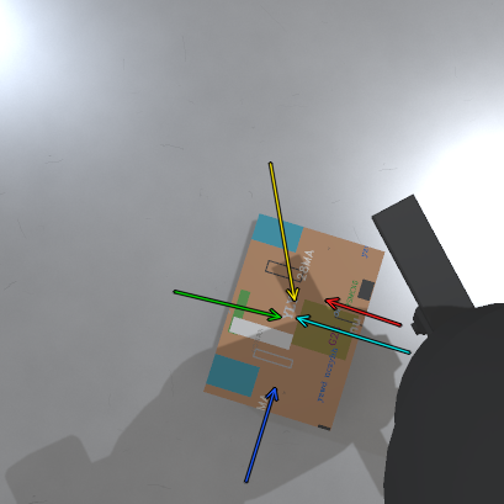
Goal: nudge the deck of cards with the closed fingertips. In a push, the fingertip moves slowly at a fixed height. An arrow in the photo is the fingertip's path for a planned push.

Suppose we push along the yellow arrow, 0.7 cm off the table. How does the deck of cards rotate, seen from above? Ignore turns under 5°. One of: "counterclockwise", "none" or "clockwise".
none
